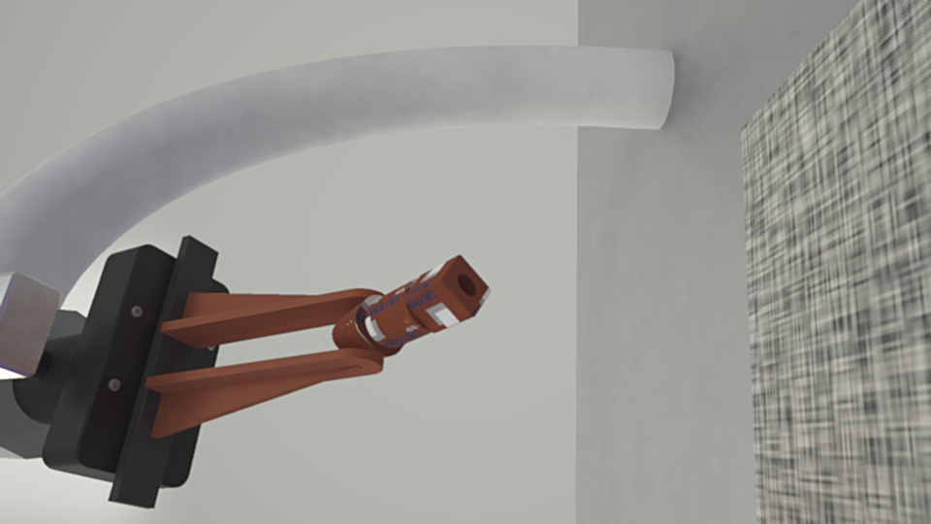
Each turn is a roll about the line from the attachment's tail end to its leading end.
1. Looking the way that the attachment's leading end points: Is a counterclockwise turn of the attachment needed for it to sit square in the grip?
No

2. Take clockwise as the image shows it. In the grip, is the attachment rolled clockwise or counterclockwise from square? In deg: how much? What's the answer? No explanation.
30 degrees clockwise
